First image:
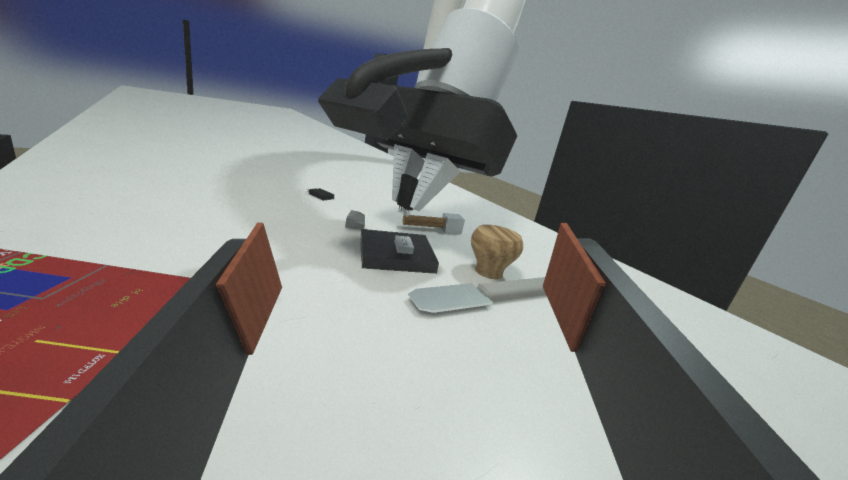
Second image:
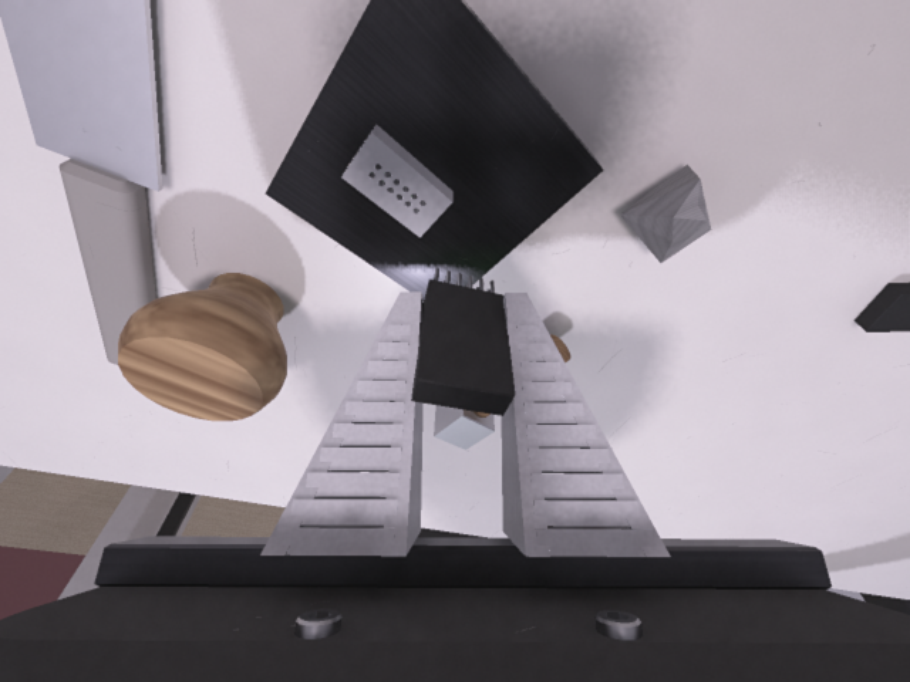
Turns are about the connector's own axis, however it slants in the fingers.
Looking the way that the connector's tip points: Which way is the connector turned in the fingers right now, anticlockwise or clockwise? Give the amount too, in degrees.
13° clockwise
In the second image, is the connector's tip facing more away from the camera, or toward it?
Away
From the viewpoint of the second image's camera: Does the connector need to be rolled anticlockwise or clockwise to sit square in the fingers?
Anticlockwise
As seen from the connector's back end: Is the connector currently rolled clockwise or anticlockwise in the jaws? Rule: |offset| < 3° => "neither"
Clockwise
